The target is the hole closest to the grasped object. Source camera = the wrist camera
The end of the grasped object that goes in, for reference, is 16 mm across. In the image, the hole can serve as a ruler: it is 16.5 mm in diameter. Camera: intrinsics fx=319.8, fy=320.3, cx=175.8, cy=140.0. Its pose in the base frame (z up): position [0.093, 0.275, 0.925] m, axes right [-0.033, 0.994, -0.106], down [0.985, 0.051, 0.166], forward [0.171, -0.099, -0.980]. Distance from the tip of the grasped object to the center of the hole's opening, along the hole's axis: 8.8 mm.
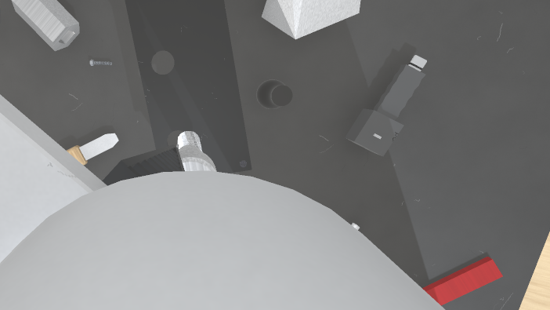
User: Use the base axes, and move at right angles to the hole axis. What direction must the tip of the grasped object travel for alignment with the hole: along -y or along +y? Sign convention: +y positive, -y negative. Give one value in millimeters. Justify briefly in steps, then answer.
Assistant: Move right ≈ -8.1 mm, along [-0.03, 1.00, 0.00]
Move down in the image ≈ 1.7 mm, along [1.00, 0.03, 0.00]
y: -8.1 × 1.0 + 1.7 × 0.03 = -8.0 mm
So: -8.0
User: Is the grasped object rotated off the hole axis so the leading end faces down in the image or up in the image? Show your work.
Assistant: Leading end at [188, 141]
50 mm back along its center line: [189, 161]
If it were straight, that would be at [182, 157]
The difference has a component of 4.0 px down in the image
At about 1.81 px/mm, that's 4.0 / 1.81 = 2.2 mm
Its tail end leans asin(2.2 / 50) = 3° that way, so its leading end points up in the image
So: up
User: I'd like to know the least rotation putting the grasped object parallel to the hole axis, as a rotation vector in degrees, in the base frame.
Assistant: [5, -2, 0]
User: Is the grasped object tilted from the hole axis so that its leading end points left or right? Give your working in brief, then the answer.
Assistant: Leading end at [188, 141]
50 mm back along its center line: [189, 161]
If it were straight, that would be at [182, 157]
The difference has a component of 7.4 px right
At about 1.85 px/mm, that's 7.4 / 1.85 = 4.0 mm
Its tail end leans asin(4.0 / 50) = 5° that way, so its leading end points left
So: left
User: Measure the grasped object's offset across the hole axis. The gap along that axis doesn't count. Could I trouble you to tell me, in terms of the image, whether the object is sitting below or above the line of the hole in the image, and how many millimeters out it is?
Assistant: Above, 1.7 mm
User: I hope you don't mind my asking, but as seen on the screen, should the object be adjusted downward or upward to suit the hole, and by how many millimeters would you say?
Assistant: Downward, 1.7 mm
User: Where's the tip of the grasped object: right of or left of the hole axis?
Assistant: right
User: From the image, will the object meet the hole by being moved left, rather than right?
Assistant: Yes
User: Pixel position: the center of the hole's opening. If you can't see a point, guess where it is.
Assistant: [178, 141]
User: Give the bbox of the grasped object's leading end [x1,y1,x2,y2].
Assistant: [178, 131, 198, 151]
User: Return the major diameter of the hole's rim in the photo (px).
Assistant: 23 px
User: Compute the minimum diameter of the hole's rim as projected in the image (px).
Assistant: 22 px
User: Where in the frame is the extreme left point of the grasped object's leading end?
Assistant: [178, 141]
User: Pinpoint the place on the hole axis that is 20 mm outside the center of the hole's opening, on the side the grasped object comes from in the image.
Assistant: [175, 146]
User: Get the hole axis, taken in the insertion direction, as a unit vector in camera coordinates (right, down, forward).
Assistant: [0.11, -0.17, 0.98]
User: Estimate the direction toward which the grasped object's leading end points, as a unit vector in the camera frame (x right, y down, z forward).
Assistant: [0.03, -0.21, 0.98]
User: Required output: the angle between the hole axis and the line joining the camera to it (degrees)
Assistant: 11 deg
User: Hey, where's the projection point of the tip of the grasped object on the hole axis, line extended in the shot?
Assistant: [176, 143]
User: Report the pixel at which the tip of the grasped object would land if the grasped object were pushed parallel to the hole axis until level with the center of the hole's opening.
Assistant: [189, 139]
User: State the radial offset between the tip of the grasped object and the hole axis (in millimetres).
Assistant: 8.3 mm
